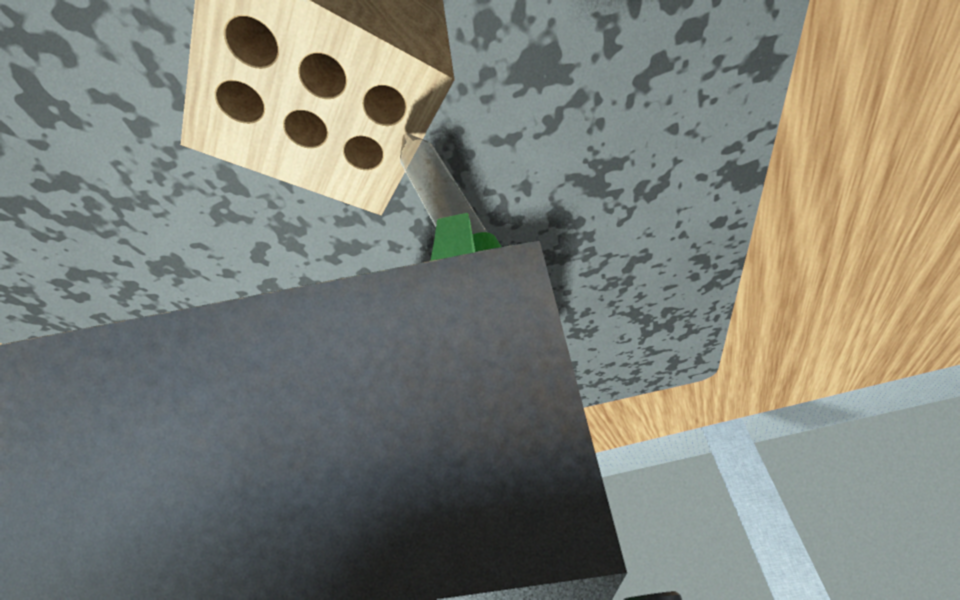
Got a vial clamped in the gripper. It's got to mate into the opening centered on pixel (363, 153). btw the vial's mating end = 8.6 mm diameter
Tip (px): [406, 137]
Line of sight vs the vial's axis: 37.5 degrees
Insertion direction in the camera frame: [-0.11, -0.79, 0.61]
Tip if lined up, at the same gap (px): [363, 157]
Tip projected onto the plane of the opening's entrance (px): [406, 133]
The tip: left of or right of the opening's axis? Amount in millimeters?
10.3 mm right
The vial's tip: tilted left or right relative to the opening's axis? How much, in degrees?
19.0 degrees left
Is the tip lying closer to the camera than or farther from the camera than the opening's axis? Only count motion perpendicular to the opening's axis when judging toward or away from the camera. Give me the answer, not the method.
Closer
